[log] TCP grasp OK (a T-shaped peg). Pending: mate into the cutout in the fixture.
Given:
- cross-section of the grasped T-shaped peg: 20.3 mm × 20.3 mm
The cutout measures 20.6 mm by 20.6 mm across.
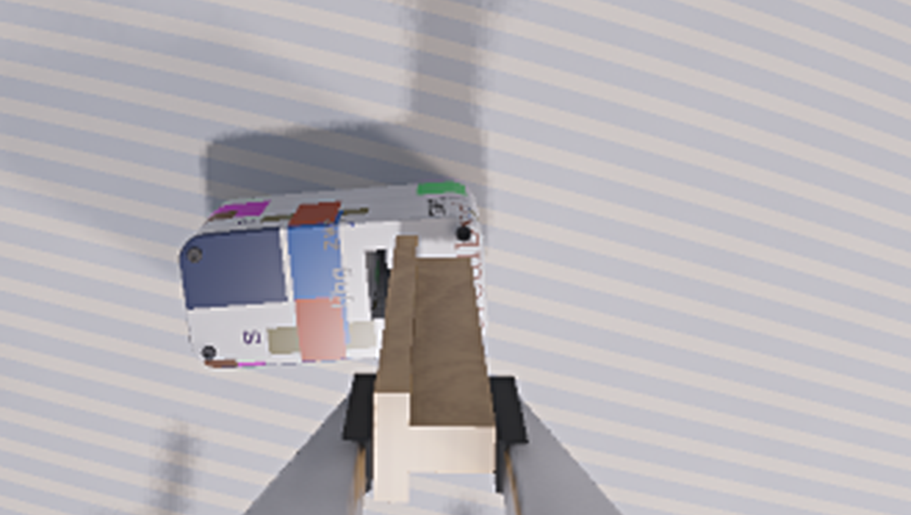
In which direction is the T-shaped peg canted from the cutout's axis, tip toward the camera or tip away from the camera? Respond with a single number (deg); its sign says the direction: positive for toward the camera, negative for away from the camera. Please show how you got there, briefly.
Tip at [433, 272]
50 mm back along its center line: [433, 333]
If it were straight, that would be at [433, 333]
The difference has a component of 0.0 px toward the camera
At about 4.27 px/mm, that's 0.0 / 4.27 = 0.0 mm
Its tail end leans asin(0.0 / 50) = 0° that way
Answer: 0
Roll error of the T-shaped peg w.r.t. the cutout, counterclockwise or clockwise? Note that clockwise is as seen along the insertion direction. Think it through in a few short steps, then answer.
Across its tip, its midline runs from [395, 272] to [470, 273]
Matched to the cutout, that would run from [395, 275] to [470, 270]
So it's rolled about 6° clockwise
Answer: clockwise
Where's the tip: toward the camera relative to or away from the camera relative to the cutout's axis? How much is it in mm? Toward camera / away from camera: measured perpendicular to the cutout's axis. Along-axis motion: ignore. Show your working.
Tip at [433, 272], cutout at [403, 283]
Gap along the axis ≈ 19.4 mm
Pushed straight in, it lands at [432, 254]
Its miss has a component of 29.8 px toward the camera
Scale that way ≈ 3.37 px/mm
Offset = 29.8 / 3.37 = 8.8 mm
Answer: toward, 8.8 mm
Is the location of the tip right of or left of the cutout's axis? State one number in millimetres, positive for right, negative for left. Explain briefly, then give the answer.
Tip at [433, 272], cutout at [403, 283]
Gap along the axis ≈ 19.4 mm
Pushed straight in, it lands at [432, 254]
Its miss has a component of 28.3 px right
Scale that way ≈ 3.49 px/mm
Offset = 28.3 / 3.49 = 8.1 mm
Answer: 8.1
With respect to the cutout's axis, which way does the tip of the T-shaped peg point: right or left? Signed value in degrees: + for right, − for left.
0
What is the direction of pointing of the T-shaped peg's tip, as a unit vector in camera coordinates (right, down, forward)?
[-0.03, -0.34, 0.94]
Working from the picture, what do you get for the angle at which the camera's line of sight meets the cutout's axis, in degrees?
16°
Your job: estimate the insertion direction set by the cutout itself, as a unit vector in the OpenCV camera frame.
[-0.03, -0.34, 0.94]
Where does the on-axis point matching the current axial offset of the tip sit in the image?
[401, 303]
